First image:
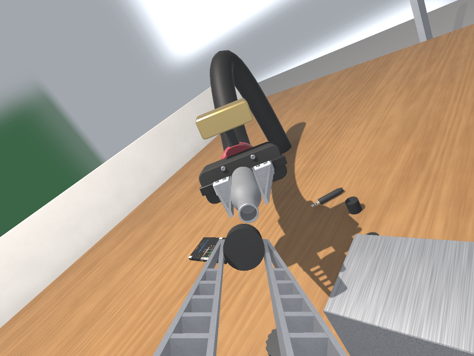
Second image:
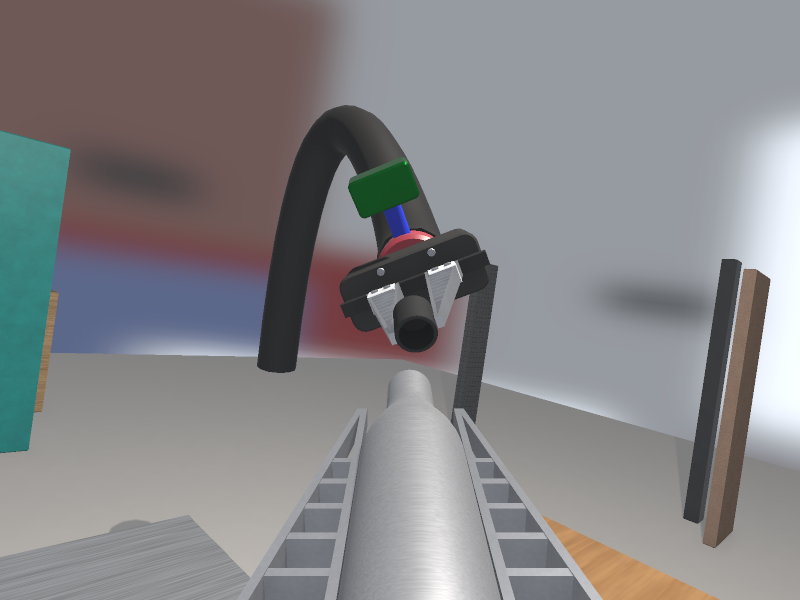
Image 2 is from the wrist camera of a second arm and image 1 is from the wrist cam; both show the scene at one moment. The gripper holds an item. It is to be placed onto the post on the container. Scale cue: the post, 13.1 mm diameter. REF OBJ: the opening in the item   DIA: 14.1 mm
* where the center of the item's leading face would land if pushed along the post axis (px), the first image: (241, 210)
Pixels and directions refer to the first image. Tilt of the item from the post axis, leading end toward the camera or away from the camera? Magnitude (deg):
away, 14 degrees
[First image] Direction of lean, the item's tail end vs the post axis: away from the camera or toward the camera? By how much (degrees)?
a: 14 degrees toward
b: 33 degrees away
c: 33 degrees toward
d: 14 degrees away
a
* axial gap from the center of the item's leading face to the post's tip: 47 mm
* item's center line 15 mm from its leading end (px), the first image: (243, 248)
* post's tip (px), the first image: (248, 213)
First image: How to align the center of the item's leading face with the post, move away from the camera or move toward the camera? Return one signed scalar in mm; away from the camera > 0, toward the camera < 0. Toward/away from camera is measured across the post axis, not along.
2
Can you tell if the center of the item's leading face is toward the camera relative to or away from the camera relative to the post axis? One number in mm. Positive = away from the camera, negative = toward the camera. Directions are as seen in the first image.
-2
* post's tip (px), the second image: (409, 389)
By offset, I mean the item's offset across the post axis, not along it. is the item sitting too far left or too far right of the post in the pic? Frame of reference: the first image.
too far left
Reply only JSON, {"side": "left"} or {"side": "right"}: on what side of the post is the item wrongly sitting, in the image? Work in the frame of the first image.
{"side": "left"}
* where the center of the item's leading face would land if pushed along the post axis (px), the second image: (421, 379)
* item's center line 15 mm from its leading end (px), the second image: (413, 316)
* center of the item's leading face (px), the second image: (416, 334)
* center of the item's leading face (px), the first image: (243, 241)
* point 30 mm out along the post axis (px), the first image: (251, 231)
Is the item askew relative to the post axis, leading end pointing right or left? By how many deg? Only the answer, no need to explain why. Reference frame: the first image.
0 degrees
